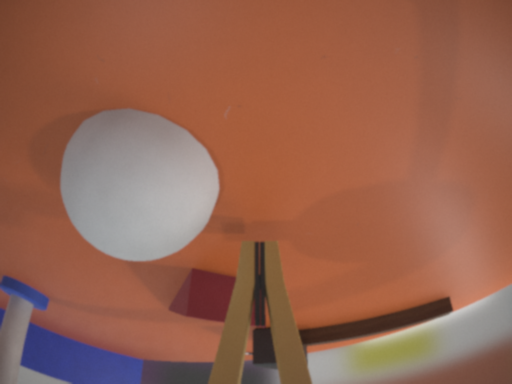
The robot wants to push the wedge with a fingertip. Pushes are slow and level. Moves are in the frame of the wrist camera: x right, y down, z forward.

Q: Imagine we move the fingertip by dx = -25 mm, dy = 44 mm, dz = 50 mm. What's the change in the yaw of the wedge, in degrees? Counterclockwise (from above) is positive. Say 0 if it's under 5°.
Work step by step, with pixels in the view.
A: The push goes from (259, 248) to (222, 293).
In the view, it goes mostly down.
The center of mass is at (212, 306).
The push's line passes through the center of mass.
Pushing down, through the center of mass, slides it with almost no turn.
Answer: 0
